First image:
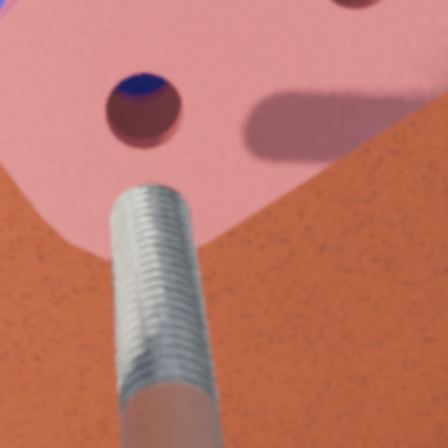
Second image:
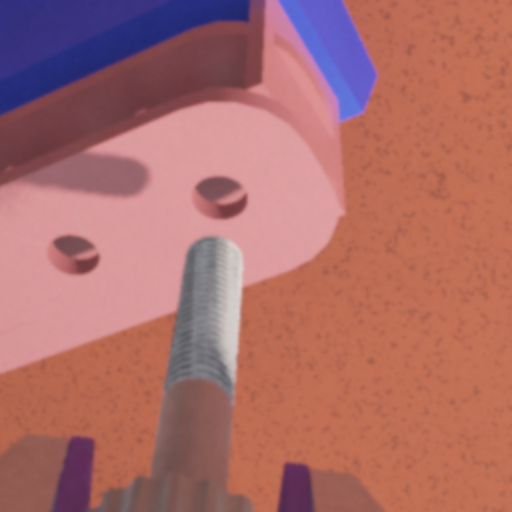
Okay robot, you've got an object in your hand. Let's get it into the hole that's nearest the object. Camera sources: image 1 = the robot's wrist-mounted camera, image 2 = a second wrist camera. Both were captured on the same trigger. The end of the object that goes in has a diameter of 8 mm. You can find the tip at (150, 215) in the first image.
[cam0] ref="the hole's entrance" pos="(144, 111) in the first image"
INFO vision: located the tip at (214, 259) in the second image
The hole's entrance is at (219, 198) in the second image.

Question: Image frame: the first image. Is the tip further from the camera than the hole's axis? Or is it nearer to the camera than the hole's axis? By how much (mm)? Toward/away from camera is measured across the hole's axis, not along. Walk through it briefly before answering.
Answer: The first image: tip at (150, 215), hole at (144, 111)
The second image: tip at (214, 259), hole at (219, 198)
Let g be the gap along the axis, d the offset away from the first image's camera, and s the offset to the right in the first image
s ≈ -0.4 mm
In the first image it looks 10.0 mm out along the axis: 0.27 g + 0.96 d + 0.01 s = 10.0
In the second image it looks 8.2 mm out along the axis: 0.65 g - 0.76 d + 0.06 s = 8.2
Solving: g = 18.7 mm, d = 5.2 mm
=> 5.2 mm further
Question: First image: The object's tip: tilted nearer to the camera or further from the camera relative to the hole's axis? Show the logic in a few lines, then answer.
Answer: Tip at (150, 215)
30 mm back along its center line: (170, 425)
If it were straight, that would be at (164, 358)
The difference has a component of 71.1 px further from the camera
At about 11.69 px/mm, that's 71.1 / 11.69 = 6.1 mm
Its rear end leans asin(6.1 / 30) = 12° that way, so its tip points nearer to the camera
=> Nearer
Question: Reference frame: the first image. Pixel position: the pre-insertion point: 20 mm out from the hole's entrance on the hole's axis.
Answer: (150, 169)
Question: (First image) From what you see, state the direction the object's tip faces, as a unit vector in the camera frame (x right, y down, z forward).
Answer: [-0.03, -0.59, 0.81]
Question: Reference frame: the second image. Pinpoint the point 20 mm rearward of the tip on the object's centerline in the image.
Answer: (203, 352)
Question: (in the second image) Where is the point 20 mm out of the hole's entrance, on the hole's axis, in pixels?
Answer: (211, 294)
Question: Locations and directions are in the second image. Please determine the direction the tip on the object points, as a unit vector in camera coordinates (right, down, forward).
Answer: [0.09, -0.30, 0.95]
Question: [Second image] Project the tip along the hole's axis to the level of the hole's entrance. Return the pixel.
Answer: (221, 171)
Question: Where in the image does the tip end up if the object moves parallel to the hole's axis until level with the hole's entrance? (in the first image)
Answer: (145, 156)
